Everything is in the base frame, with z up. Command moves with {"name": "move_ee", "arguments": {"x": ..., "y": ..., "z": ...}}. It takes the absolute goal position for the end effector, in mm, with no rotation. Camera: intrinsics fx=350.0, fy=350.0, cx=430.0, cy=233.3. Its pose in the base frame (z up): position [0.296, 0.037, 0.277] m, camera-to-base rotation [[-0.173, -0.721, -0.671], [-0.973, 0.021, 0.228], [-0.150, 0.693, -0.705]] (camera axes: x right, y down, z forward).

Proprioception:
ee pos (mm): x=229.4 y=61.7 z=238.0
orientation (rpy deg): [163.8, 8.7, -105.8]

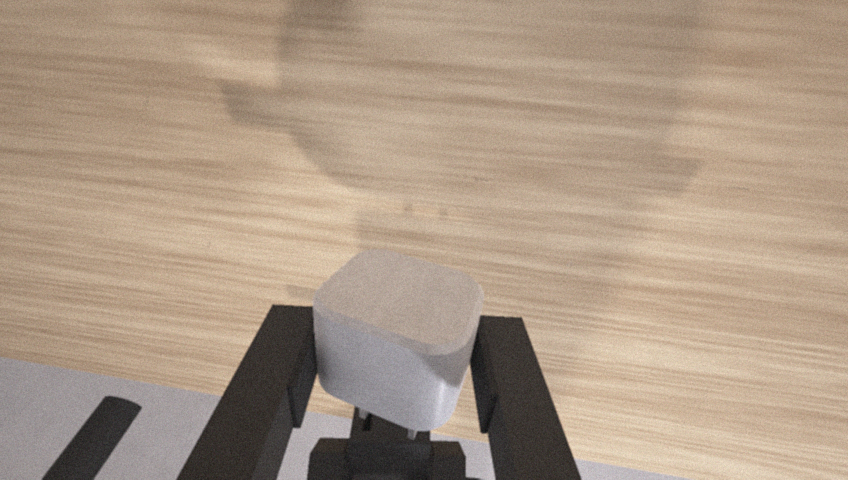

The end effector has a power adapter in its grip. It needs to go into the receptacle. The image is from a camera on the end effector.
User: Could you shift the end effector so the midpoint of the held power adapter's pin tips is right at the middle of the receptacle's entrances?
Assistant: {"name": "move_ee", "arguments": {"x": 220.3, "y": 64.7, "z": 235.3}}
